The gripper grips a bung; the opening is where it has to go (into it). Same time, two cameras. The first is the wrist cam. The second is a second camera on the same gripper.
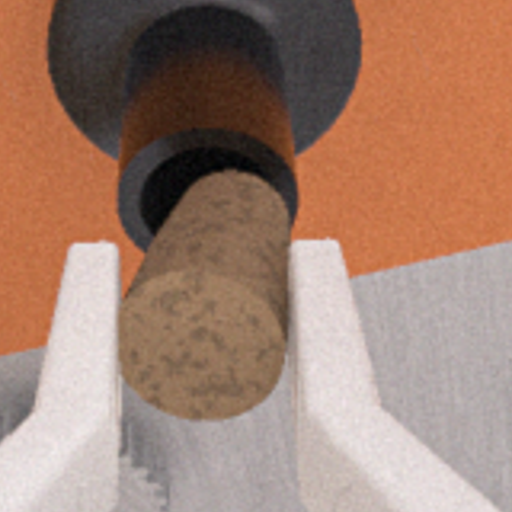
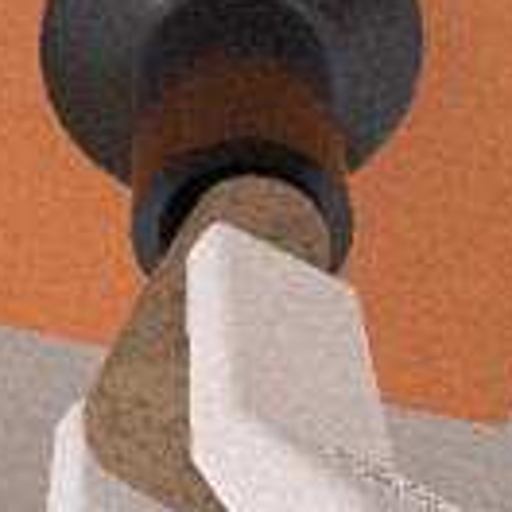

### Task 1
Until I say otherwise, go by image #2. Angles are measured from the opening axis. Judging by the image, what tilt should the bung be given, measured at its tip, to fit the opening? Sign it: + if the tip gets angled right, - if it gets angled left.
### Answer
-15°
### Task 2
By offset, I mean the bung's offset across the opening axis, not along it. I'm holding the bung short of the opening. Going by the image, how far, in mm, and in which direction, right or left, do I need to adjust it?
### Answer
2.0 mm, left
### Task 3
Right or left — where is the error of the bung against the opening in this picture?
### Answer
Right
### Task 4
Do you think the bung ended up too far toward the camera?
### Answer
Yes
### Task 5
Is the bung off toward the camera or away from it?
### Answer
toward
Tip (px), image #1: (233, 223)
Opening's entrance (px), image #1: (207, 203)
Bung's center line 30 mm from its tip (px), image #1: (200, 337)
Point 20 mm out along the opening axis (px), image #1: (210, 301)
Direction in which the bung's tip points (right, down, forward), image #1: [0.13, -0.44, 0.89]
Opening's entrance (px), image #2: (242, 232)
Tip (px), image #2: (261, 235)
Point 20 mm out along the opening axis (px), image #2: (248, 349)
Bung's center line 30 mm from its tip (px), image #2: (190, 424)
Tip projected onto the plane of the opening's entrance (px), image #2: (259, 211)
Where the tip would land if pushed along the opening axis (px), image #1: (232, 203)
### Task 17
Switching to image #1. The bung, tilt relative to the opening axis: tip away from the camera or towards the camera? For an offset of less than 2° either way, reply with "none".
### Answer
Away
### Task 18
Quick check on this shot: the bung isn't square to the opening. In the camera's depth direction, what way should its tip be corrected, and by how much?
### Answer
Toward the camera, 13°
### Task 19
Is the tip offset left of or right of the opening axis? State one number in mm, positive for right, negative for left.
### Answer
3.4
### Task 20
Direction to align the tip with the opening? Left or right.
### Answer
Left
